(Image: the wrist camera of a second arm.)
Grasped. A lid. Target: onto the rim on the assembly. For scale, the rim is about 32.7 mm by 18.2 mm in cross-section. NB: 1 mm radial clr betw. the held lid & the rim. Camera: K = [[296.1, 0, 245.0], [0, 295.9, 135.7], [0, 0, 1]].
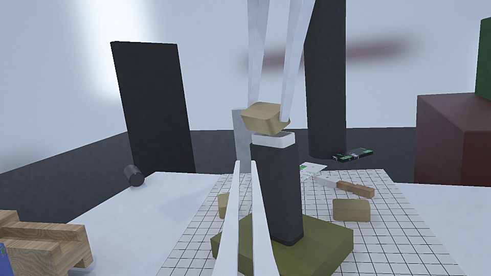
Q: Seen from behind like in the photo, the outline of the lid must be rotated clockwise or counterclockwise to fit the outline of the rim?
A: counterclockwise
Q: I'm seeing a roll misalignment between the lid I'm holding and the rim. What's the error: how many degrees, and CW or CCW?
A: 10° CW
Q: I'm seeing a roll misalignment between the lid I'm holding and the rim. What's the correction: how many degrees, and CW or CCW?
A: 10° CCW
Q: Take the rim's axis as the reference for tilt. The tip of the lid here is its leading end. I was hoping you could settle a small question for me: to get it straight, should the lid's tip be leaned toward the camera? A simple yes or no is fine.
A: Yes
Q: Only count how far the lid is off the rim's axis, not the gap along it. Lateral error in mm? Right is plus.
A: -3.3 mm
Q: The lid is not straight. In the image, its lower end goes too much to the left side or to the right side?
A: right
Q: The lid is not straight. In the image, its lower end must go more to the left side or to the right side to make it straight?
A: left
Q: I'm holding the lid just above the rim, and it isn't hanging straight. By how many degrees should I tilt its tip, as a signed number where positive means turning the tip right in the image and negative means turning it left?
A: -14°
